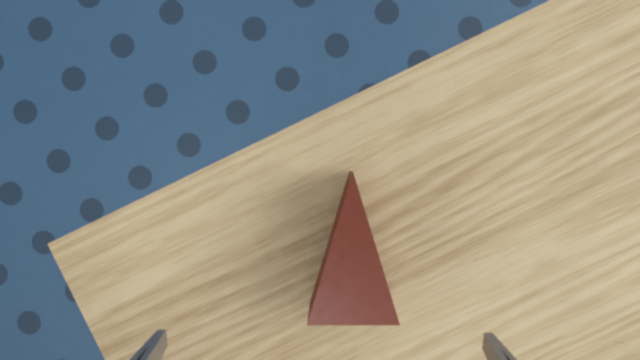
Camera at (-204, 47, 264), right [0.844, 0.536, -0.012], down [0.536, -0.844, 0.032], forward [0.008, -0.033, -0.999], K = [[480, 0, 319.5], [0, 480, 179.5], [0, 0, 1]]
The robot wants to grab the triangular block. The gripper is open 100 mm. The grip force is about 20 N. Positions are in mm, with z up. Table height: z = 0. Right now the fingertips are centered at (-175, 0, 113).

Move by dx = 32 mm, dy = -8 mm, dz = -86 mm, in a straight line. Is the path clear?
Yes
